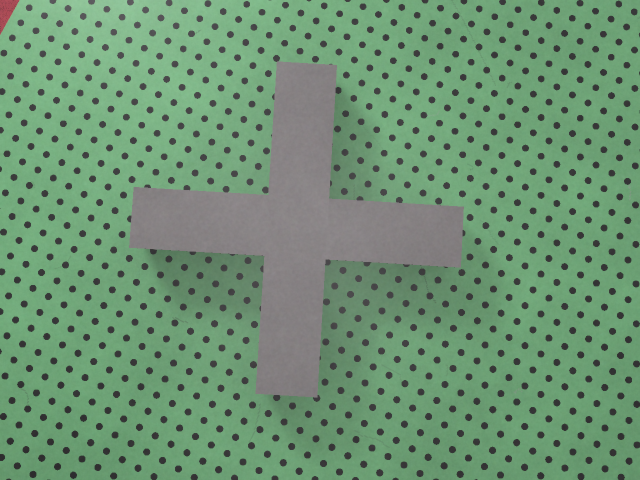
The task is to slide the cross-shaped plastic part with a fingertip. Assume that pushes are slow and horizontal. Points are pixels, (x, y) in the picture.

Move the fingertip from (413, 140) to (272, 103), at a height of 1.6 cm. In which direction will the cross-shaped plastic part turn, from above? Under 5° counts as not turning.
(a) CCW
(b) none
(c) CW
a
